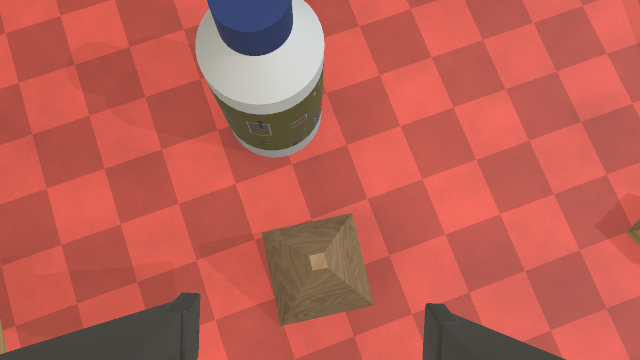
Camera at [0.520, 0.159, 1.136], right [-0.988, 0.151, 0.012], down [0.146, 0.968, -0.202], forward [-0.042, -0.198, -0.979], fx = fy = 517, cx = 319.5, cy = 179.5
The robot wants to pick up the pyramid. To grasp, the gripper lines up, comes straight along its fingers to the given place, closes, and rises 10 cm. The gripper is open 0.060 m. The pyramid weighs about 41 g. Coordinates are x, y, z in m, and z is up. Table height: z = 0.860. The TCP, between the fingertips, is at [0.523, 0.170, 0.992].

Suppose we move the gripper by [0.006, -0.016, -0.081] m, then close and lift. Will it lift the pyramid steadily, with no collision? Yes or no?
Yes
